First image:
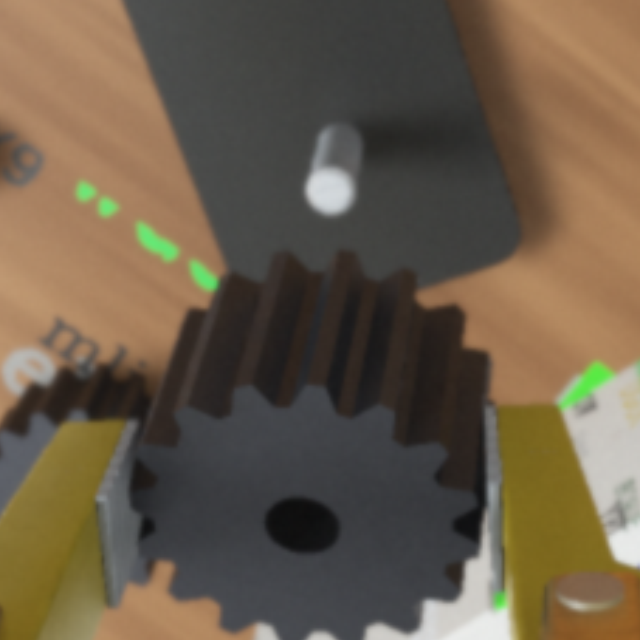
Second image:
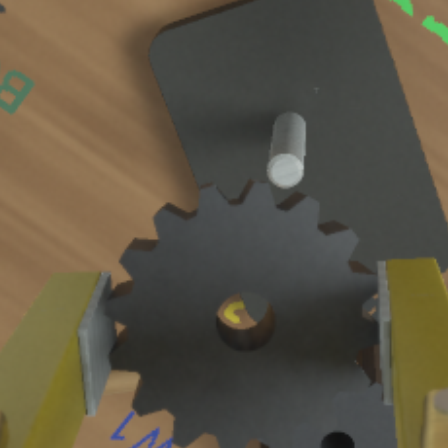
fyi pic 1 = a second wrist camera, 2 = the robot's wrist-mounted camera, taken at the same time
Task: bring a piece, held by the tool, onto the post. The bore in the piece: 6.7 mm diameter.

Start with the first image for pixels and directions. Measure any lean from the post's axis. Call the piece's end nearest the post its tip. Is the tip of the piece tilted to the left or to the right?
The tip is tilted to the right.
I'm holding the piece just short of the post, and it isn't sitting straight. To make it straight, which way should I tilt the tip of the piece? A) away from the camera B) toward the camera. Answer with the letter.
A
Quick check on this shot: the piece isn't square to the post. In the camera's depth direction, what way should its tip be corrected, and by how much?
Away from the camera, 18°
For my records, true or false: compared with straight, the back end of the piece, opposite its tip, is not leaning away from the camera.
False
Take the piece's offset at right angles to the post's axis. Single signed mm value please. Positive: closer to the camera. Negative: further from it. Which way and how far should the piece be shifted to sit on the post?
2.0
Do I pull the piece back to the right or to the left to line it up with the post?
left
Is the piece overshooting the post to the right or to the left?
right
